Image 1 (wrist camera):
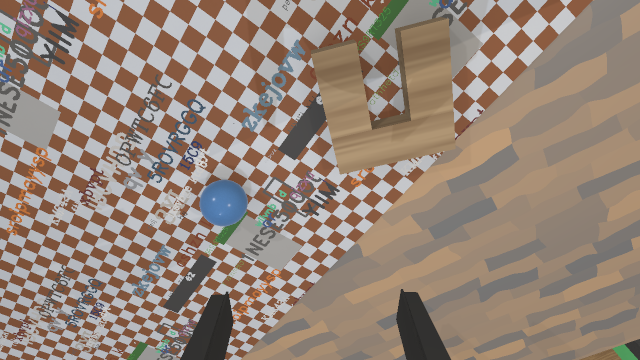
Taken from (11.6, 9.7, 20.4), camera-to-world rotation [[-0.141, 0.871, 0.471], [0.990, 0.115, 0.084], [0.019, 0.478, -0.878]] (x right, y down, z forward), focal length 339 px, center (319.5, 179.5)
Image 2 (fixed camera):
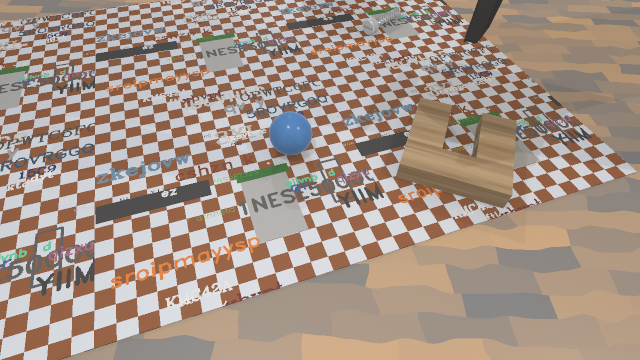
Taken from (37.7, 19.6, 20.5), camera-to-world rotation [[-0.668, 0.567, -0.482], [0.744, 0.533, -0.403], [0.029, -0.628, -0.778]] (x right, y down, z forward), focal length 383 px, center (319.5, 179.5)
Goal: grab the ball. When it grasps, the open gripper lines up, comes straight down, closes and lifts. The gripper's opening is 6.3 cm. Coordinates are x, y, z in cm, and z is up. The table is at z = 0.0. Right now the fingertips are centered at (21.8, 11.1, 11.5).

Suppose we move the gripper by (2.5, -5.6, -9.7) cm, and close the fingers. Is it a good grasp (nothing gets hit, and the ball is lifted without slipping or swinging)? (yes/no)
yes
